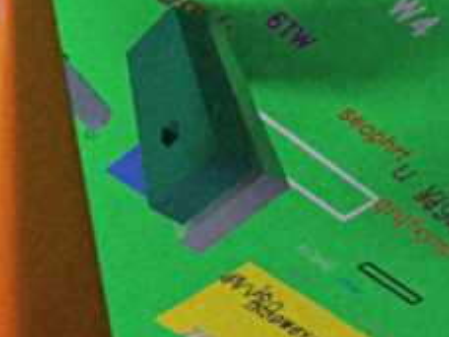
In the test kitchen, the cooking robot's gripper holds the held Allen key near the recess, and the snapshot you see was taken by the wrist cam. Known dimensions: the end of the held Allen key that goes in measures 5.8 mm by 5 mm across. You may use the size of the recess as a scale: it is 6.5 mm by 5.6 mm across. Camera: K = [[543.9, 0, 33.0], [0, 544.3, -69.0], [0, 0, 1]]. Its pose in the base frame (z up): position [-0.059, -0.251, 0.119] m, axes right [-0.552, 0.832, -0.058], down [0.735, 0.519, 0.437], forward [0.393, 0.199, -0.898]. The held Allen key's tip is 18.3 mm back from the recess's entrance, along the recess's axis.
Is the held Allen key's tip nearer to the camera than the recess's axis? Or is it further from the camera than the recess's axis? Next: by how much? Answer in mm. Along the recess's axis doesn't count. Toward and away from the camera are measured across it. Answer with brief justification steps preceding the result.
Tip at [100, 119], recess at [170, 132]
Gap along the axis ≈ 18.3 mm
Pushed straight in, it lands at [178, 163]
Its miss has a component of 20.8 px nearer to the camera
Scale that way ≈ 3.1 px/mm
Offset = 20.8 / 3.1 = 6.7 mm
=> nearer, 6.7 mm

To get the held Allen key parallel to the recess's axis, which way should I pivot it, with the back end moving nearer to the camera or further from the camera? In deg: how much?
further, 12 degrees

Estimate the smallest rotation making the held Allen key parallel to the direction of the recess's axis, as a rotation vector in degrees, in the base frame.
[0, 0, 19]

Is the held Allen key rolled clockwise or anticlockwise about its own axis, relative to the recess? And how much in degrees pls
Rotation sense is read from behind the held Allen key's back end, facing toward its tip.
Unclear from this view: probably between 25 degrees clockwise and 3 degrees anticlockwise. I'd look again from closer, or from another side.

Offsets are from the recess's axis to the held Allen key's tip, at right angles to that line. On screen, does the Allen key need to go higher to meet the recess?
Yes

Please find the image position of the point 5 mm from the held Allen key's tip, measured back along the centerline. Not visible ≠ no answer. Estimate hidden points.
[85, 102]

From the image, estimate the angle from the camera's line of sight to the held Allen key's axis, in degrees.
53 degrees

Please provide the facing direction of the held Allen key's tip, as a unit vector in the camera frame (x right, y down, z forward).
[0.60, 0.73, 0.32]

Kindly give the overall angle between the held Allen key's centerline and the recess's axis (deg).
19 degrees
